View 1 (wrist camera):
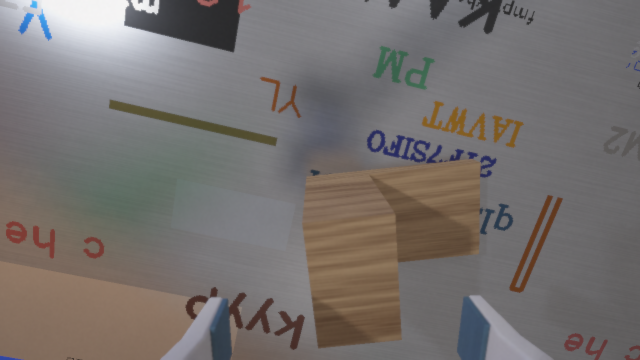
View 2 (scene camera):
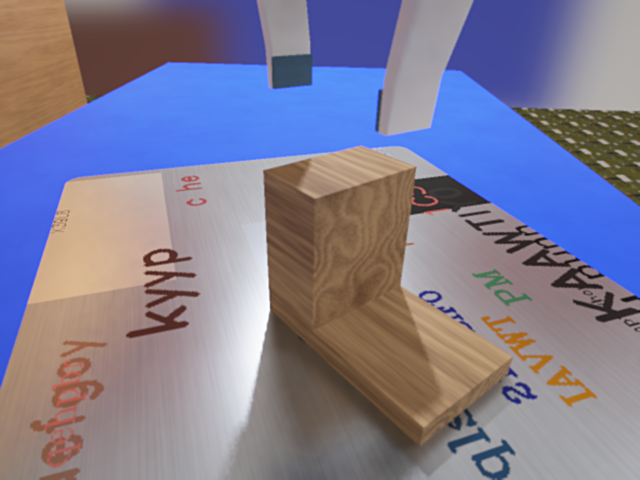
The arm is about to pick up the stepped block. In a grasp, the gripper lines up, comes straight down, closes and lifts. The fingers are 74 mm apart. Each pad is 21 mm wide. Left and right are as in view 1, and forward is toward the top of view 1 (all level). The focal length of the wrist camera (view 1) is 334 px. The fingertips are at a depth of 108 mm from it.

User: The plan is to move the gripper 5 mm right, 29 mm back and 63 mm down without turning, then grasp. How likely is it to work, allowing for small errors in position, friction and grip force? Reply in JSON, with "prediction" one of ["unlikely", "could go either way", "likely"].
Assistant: {"prediction": "likely"}

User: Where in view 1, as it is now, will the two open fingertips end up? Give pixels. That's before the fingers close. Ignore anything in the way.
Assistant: (273, 293) and (413, 292)

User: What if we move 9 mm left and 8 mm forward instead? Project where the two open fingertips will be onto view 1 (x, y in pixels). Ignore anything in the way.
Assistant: (200, 303) and (435, 301)

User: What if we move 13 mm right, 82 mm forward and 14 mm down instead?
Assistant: (266, 58) and (510, 59)

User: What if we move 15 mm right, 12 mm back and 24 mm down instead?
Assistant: (284, 311) and (468, 309)

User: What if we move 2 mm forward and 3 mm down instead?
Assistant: (232, 313) and (456, 311)

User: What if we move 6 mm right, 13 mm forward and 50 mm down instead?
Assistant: (268, 227) and (429, 226)

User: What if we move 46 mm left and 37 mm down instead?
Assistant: (143, 269) and (317, 267)

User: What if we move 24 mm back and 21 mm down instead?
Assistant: (247, 341) and (430, 340)
